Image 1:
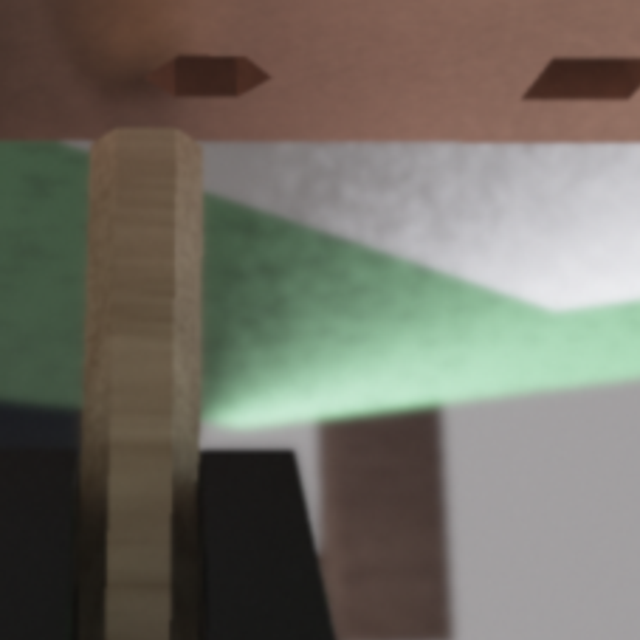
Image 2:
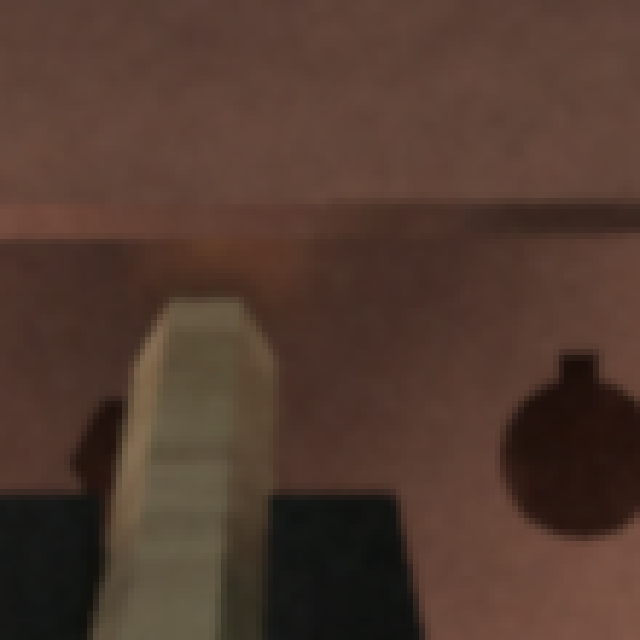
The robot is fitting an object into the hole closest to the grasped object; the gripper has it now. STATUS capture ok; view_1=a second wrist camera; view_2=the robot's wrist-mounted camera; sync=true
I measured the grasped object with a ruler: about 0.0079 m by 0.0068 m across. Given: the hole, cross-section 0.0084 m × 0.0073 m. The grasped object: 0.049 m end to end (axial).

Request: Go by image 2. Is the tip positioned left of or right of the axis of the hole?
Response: right
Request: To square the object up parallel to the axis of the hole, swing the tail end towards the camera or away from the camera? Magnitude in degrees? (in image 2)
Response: 0 degrees
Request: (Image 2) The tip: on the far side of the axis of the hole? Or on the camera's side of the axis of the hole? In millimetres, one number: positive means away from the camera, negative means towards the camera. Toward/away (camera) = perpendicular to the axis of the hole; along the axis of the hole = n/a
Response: -7
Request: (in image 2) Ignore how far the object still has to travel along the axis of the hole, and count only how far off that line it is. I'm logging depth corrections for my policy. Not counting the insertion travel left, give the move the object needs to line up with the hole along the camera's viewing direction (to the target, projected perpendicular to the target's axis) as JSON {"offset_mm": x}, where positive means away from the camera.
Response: {"offset_mm": 7}
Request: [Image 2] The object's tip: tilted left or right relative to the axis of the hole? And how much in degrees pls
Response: 1 degree left
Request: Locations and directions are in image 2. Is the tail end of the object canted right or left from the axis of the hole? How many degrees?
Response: 1 degree right
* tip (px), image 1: [146, 144]
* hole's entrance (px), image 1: [208, 77]
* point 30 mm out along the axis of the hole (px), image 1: [212, 547]
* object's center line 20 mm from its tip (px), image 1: [141, 431]
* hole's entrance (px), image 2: [141, 461]
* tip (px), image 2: [206, 361]
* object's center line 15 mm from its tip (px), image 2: [194, 484]
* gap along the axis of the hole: 2 mm
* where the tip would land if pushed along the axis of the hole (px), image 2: [208, 344]
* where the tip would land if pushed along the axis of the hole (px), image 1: [146, 112]
